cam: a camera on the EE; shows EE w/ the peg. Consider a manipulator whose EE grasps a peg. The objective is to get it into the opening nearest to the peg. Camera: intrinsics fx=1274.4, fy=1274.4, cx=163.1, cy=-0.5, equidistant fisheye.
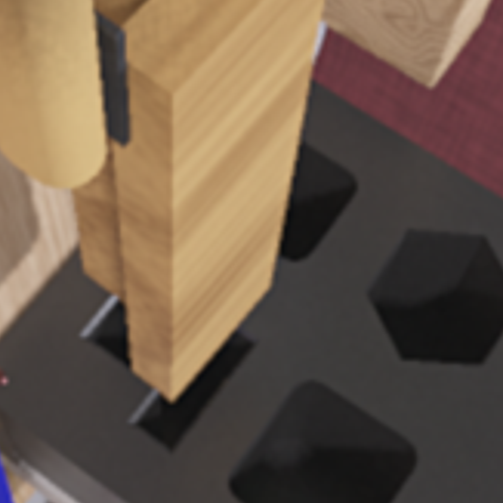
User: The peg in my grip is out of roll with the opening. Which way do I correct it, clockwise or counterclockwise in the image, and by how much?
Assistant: Counterclockwise, by 2.6°.
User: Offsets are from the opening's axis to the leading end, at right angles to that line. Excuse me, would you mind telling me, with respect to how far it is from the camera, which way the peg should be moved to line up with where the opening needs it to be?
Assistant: Nearer the camera
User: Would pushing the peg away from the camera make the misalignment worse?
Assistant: Yes
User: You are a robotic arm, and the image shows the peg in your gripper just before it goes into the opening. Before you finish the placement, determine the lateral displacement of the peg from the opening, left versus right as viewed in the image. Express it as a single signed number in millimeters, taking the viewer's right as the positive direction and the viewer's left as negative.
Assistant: +1.3 mm
